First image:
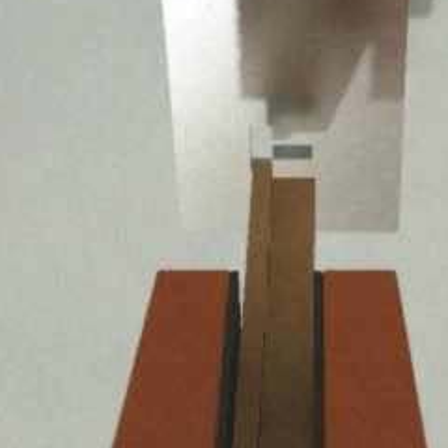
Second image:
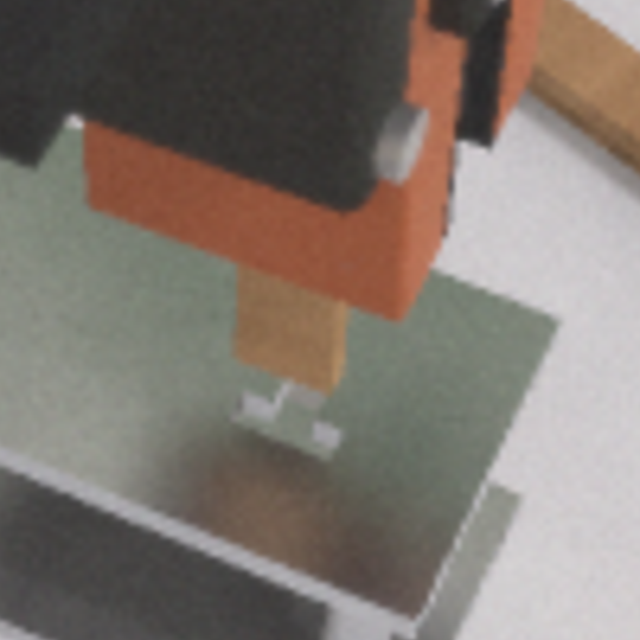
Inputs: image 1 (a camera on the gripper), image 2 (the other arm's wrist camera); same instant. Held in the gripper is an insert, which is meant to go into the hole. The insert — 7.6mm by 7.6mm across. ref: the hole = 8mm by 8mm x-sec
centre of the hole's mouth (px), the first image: (281, 149)
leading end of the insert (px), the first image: (284, 184)
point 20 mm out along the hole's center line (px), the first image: (275, 280)
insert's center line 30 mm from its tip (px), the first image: (276, 403)
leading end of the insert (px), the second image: (302, 341)
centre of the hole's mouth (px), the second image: (300, 399)
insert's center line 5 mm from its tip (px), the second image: (305, 300)
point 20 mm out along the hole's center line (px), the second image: (321, 240)
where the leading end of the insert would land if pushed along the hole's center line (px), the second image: (295, 389)
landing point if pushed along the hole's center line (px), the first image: (286, 146)

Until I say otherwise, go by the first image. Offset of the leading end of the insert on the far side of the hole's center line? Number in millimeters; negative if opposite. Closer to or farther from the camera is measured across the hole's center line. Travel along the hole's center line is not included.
-1

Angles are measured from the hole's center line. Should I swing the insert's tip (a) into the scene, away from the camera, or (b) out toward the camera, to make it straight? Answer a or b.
b

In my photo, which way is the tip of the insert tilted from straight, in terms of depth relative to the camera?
Away from the camera

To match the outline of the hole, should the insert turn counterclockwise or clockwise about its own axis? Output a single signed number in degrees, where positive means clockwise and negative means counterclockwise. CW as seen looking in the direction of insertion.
0.0

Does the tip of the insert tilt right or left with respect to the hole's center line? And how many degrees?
left, 0.2°

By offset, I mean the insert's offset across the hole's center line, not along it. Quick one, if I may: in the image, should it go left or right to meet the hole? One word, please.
left
